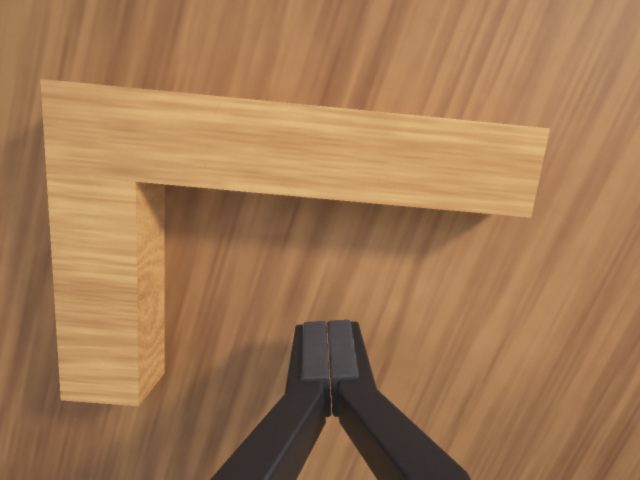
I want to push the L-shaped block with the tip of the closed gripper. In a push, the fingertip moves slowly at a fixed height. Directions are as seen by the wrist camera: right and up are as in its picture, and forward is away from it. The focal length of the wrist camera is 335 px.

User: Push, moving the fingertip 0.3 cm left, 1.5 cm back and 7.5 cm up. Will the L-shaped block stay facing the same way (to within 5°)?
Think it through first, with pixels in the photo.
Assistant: The push goes from (327, 339) to (320, 122).
In the photo, it goes mostly up.
The center of mass is at (231, 201).
The push's line passes right of the center of mass.
Pushing up, right of the center of mass, turns it counterclockwise.
Answer: No.
